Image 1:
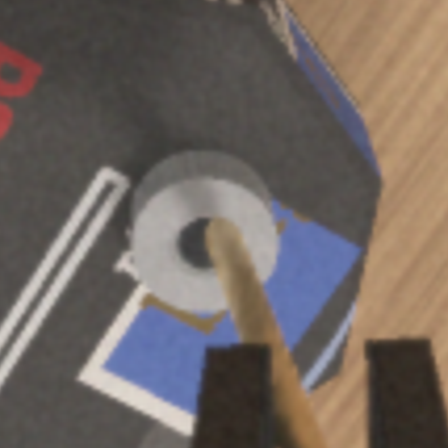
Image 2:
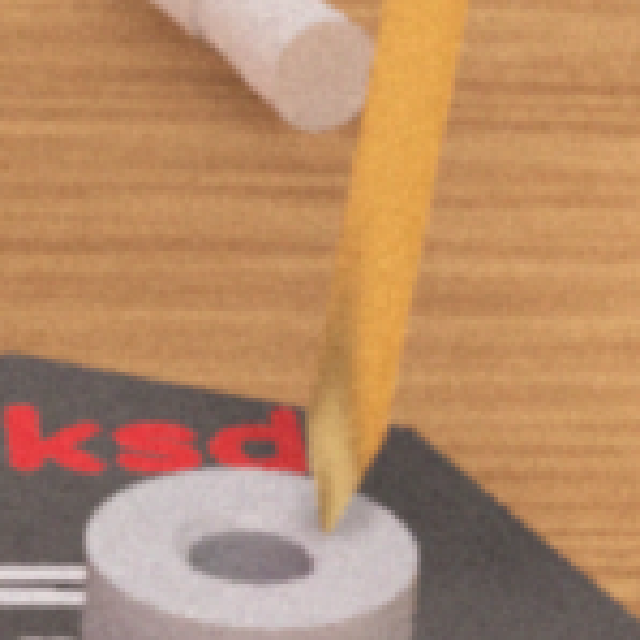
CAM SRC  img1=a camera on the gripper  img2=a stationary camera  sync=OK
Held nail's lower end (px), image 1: [216, 217]
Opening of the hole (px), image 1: [204, 246]
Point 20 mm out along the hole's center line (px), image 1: [211, 321]
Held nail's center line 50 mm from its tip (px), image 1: [284, 399]
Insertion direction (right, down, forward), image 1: [-0.10, -0.49, 0.87]
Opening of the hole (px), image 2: [251, 545]
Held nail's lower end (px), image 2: [325, 531]
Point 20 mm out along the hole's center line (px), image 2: [274, 200]
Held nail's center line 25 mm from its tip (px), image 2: [405, 108]
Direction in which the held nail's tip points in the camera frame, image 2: [-0.14, 0.91, 0.39]
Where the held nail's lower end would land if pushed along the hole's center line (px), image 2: [325, 537]
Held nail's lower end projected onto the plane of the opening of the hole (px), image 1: [215, 216]
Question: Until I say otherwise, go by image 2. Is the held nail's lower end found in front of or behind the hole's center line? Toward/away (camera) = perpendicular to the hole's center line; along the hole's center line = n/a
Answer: Behind
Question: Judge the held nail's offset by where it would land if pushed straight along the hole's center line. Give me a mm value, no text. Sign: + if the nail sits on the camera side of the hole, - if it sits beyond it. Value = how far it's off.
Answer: -1.5
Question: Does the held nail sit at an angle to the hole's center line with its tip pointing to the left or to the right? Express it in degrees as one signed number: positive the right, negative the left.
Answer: -6
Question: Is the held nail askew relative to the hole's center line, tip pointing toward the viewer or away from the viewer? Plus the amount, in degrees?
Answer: Away, 2 deg
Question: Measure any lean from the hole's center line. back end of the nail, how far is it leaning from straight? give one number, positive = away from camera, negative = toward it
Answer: -2°
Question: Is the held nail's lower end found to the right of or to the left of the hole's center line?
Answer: Right
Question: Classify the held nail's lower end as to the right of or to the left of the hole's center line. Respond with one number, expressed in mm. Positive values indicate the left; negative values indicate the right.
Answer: -3.9
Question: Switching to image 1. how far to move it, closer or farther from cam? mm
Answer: farther, 3.8 mm
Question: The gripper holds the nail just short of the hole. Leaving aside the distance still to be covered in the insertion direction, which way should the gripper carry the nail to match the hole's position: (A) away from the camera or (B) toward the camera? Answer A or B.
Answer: A
